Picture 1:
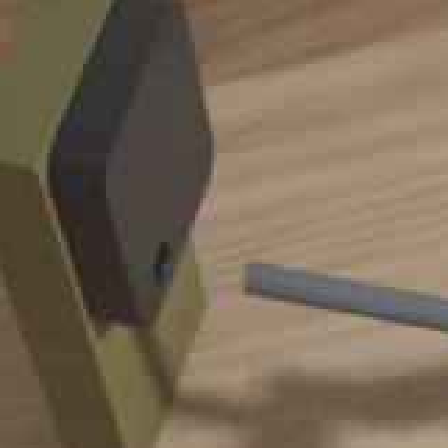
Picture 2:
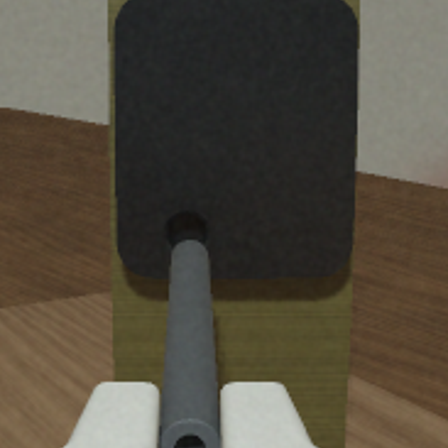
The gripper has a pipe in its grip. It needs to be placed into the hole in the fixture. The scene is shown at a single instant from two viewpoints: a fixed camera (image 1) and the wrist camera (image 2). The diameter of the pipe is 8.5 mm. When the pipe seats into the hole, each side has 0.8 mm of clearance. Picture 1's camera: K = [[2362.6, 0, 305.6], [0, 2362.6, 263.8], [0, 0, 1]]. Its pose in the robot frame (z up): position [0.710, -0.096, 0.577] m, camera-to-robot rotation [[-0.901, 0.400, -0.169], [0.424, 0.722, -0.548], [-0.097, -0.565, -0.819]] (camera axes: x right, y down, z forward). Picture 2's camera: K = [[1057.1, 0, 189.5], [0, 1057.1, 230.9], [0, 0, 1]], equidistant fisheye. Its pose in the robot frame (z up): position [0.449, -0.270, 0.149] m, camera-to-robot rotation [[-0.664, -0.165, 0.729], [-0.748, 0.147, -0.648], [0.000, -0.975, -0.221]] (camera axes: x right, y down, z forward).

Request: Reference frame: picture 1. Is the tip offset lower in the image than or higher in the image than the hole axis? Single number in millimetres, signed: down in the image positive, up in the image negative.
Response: -0.4
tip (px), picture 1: (248, 277)
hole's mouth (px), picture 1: (162, 262)
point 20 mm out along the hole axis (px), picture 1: (237, 277)
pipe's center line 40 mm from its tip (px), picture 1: (401, 306)
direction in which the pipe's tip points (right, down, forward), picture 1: [-0.95, -0.18, 0.24]
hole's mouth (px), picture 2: (187, 234)
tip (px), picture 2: (189, 258)
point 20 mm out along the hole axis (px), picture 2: (186, 254)
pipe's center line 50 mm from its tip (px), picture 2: (189, 325)
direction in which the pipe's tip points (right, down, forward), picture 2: [0.00, -0.22, 0.98]
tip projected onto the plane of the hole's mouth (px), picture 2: (189, 235)
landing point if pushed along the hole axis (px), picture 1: (163, 261)
